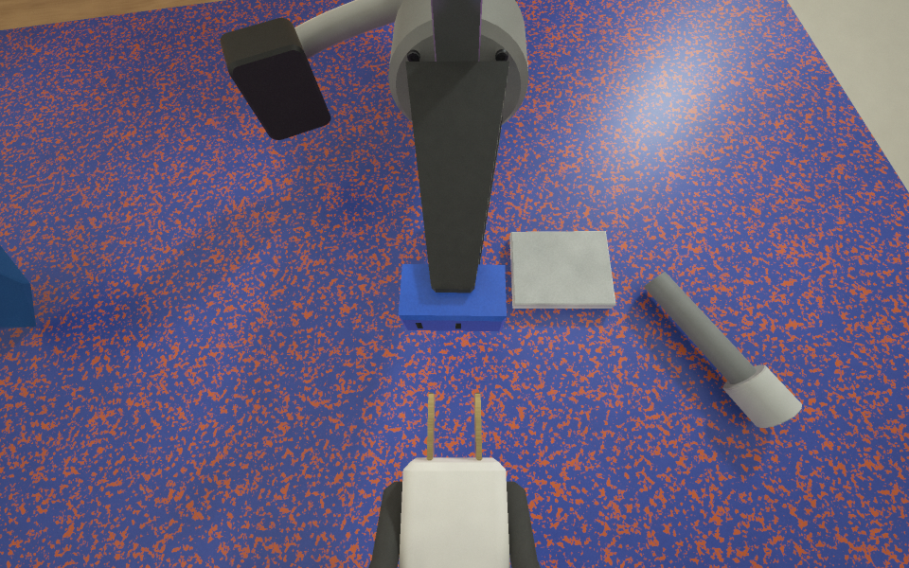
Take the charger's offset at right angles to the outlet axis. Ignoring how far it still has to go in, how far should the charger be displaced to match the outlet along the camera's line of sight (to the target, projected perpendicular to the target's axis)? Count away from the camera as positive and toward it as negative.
+10 mm
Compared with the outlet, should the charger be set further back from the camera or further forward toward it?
Further back
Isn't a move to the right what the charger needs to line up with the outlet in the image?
No
